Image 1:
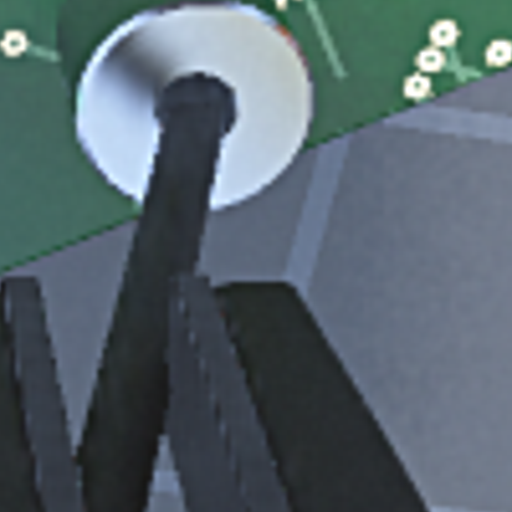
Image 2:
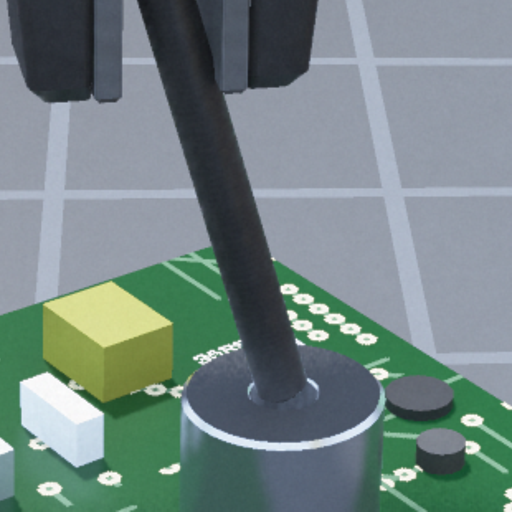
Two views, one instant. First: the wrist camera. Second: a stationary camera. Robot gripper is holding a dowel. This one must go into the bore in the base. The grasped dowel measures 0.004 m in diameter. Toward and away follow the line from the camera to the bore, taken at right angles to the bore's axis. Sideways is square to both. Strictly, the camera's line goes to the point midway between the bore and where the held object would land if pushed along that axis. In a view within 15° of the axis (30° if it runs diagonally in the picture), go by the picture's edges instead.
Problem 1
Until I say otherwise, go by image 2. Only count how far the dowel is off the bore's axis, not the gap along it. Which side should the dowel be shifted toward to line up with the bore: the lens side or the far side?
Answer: the far side
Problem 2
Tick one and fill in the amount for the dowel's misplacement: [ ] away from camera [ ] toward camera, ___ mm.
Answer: Toward camera, 0.8 mm
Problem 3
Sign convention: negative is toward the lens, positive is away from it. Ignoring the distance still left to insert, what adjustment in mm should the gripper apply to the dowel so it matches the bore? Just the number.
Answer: 0.8
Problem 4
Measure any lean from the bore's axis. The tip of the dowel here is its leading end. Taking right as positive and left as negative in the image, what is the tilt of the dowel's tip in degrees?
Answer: 15.3°
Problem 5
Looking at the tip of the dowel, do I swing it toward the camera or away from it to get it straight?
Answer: Toward
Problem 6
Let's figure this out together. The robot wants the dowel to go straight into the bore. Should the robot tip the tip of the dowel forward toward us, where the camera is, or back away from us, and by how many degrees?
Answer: Forward toward us, 5.9 degrees.
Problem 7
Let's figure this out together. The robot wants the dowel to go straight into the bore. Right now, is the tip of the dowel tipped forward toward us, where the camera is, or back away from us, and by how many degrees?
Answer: Back away from us, 5.9 degrees.
